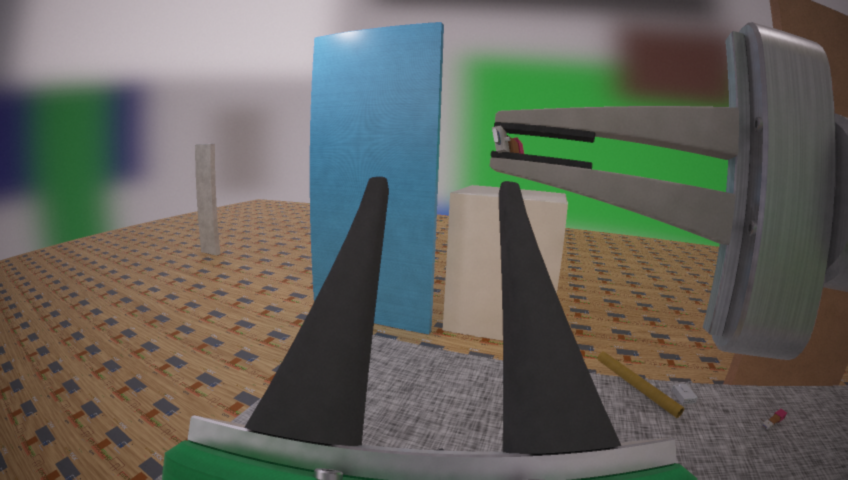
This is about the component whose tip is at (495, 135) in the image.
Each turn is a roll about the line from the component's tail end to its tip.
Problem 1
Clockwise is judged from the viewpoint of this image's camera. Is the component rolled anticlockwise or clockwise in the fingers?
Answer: Anticlockwise
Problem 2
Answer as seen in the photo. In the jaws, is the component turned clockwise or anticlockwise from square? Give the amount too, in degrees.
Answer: Anticlockwise, 16 degrees
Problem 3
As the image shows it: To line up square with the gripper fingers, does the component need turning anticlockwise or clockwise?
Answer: Clockwise
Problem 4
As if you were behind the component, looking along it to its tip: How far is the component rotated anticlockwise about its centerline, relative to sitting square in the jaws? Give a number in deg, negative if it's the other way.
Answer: -16
